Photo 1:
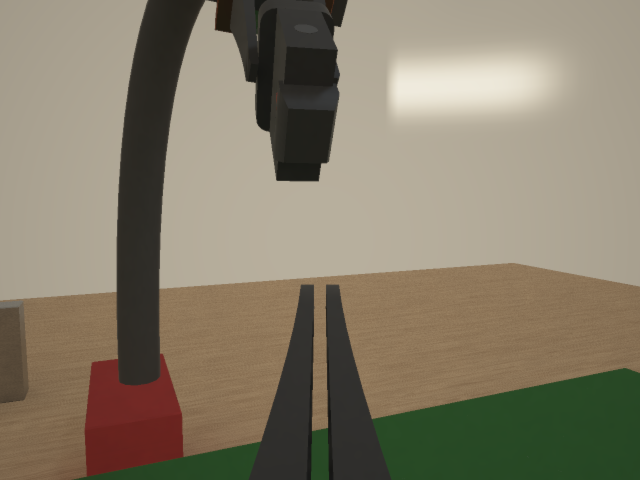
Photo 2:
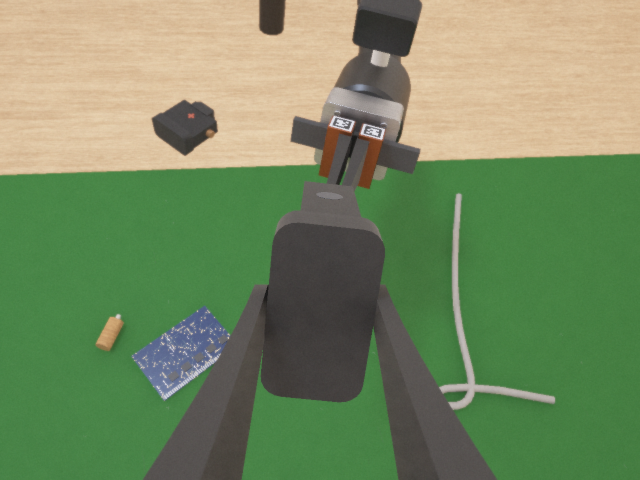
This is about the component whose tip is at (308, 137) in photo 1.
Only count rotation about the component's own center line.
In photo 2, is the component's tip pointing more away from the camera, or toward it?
away

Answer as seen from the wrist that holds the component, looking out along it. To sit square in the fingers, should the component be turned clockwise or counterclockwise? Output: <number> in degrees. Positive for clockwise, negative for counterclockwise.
-7
